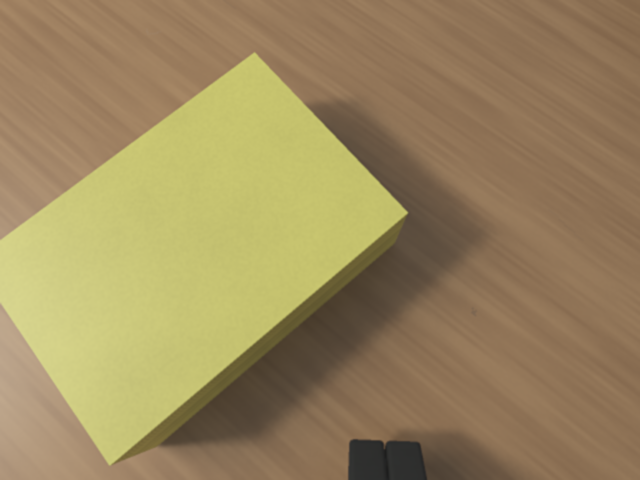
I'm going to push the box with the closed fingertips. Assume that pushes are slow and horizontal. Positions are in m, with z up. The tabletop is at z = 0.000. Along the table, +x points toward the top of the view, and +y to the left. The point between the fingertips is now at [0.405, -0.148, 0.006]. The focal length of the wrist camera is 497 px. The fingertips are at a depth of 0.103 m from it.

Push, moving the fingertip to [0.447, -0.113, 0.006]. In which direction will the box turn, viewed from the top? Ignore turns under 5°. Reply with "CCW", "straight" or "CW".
straight

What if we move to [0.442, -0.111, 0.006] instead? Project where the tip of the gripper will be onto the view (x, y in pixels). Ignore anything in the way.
[217, 292]
